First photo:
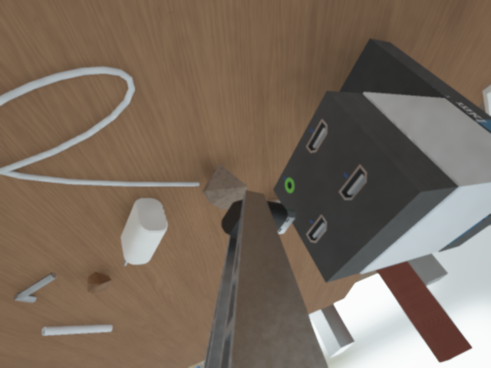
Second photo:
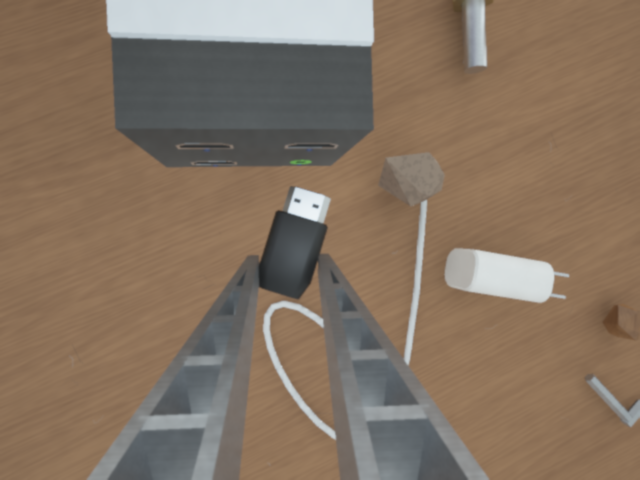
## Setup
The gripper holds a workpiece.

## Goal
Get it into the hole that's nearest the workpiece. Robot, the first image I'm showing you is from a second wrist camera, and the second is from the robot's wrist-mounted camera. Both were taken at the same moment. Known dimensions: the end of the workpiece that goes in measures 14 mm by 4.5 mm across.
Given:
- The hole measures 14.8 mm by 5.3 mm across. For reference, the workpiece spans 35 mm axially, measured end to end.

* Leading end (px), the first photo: (287, 222)
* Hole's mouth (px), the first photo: (317, 230)
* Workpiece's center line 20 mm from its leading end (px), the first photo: (257, 219)
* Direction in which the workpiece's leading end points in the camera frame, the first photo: [0.74, 0.14, 0.66]
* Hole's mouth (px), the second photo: (311, 145)
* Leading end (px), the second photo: (310, 192)
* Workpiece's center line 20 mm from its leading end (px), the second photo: (292, 250)
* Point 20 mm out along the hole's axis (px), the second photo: (314, 210)
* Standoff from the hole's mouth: 14 mm
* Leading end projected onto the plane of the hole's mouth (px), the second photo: (309, 150)
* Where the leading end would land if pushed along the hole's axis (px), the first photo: (309, 218)

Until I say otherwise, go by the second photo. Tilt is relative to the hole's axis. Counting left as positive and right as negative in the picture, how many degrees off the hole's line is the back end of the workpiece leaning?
19°

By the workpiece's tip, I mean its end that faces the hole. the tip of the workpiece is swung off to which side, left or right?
right

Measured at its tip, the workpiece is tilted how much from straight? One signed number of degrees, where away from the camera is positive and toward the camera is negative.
+4°

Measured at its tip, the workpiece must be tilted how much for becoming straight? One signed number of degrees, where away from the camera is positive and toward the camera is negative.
-4°

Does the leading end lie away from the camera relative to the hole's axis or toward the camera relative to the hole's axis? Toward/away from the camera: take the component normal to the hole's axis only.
Away

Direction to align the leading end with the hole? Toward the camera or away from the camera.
Toward

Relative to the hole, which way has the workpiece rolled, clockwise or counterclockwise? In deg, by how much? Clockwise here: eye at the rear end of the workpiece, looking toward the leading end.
10° counterclockwise

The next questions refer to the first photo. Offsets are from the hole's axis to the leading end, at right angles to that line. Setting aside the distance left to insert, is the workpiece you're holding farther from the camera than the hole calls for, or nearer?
Farther

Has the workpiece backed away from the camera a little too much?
Yes
